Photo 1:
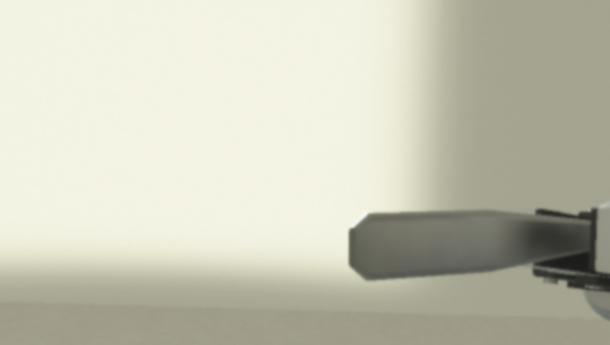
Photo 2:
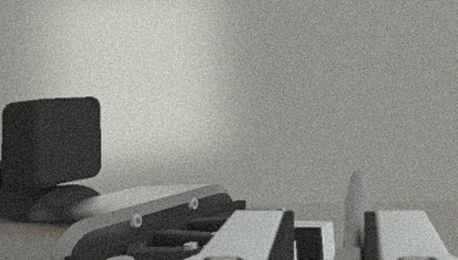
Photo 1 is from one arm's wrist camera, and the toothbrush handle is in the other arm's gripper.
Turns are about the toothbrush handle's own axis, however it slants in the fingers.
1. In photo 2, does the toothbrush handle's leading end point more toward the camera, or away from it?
Away
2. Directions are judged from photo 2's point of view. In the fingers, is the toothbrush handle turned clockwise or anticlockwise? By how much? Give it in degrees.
Anticlockwise, 5 degrees
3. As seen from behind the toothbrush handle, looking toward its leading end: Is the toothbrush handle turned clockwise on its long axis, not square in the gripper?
No
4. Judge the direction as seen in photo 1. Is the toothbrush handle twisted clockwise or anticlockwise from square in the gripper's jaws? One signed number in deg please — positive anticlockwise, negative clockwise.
-5
